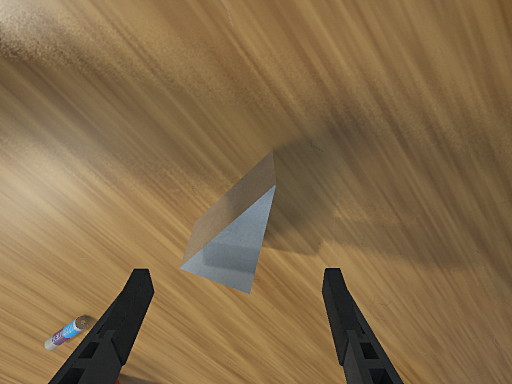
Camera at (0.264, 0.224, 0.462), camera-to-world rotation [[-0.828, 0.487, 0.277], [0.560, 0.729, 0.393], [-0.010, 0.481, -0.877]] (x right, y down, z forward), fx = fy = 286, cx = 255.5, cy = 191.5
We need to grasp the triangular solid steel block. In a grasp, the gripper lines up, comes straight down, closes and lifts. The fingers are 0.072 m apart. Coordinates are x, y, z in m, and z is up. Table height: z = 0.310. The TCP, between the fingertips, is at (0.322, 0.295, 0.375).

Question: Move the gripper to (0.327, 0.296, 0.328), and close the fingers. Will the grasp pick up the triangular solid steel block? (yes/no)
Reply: yes
